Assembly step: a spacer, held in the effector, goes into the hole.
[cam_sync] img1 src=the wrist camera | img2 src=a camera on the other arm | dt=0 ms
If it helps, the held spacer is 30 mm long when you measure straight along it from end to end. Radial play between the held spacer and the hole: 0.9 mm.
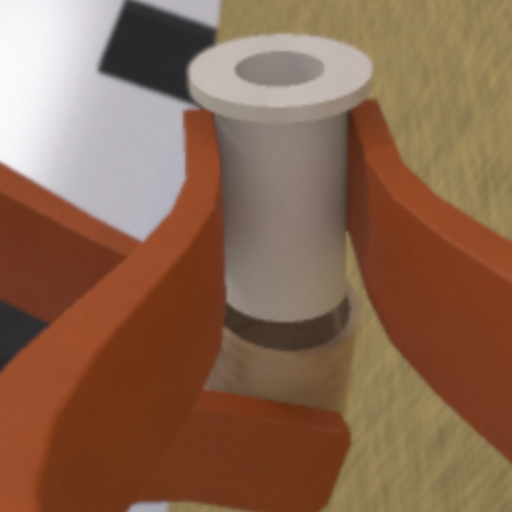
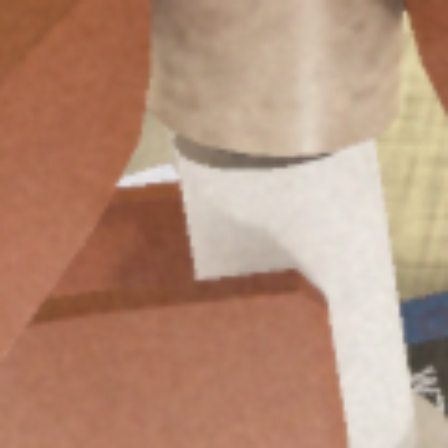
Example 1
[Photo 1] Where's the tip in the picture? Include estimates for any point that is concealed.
[283, 286]
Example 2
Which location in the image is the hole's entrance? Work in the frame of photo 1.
[281, 302]
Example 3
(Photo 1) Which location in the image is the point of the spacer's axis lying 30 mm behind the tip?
[279, 68]
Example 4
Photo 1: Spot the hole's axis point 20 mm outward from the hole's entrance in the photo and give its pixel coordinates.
[293, 176]
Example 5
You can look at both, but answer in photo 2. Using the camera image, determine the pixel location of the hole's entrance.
[272, 98]
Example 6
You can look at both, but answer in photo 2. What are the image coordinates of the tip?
[272, 129]
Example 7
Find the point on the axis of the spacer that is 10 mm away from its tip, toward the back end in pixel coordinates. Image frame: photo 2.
[290, 244]
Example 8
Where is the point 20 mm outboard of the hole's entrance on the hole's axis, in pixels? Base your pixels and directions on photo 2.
[269, 319]
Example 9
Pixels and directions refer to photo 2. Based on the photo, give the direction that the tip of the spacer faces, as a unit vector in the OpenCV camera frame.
[-0.17, -0.96, -0.21]
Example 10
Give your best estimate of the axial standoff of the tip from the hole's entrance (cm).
0.3 cm
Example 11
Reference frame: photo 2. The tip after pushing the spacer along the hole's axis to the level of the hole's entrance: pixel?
[272, 97]
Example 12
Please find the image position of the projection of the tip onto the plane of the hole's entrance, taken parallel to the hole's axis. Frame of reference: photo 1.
[281, 302]
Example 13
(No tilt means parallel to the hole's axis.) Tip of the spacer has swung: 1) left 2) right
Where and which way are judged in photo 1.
2
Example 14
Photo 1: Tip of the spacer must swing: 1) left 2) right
1
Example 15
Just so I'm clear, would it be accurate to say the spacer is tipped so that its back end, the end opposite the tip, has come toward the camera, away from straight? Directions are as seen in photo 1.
No
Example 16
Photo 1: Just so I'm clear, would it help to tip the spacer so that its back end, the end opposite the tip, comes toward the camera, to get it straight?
Yes
